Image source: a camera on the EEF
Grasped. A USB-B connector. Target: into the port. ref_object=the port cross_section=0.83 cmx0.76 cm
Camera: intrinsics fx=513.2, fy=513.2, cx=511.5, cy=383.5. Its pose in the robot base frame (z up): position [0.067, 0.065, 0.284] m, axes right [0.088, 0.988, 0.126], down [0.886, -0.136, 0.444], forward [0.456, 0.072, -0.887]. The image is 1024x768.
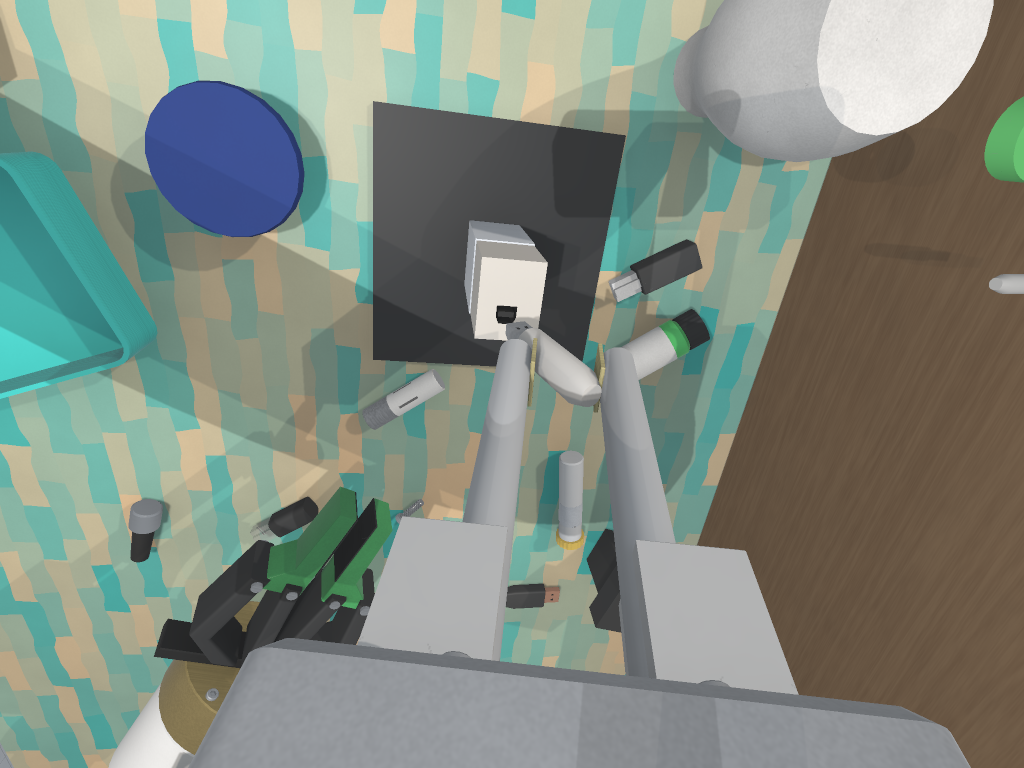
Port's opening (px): (506, 315)
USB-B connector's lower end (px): (514, 330)
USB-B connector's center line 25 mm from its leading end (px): (547, 358)
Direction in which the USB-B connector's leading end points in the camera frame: [-0.47, -0.47, 0.75]
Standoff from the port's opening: 9.5 mm
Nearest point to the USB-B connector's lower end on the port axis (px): (508, 323)
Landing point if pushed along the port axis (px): (511, 322)
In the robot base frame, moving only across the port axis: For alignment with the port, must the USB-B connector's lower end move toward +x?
No
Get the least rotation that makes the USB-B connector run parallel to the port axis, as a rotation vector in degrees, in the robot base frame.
[20, -7, 0]
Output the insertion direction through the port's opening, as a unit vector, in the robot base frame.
[0.00, 0.00, -1.00]
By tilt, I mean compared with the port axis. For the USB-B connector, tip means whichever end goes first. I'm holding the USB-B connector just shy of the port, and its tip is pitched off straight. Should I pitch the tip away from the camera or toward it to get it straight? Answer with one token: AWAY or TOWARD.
AWAY
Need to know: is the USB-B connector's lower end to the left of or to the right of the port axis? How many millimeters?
1.0 mm right
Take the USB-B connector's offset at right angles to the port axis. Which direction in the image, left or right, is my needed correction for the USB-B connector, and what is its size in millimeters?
Left, 1.0 mm
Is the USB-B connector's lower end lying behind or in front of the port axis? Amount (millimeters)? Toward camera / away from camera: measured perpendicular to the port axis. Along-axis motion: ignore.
3.8 mm behind
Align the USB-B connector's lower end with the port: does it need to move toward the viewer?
Yes
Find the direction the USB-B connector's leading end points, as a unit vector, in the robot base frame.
[-0.12, -0.34, -0.93]
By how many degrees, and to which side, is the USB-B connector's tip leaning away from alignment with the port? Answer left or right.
18 degrees, left
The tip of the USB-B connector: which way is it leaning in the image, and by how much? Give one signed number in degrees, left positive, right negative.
18°
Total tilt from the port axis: 21 degrees
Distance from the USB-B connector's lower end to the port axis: 3.9 mm
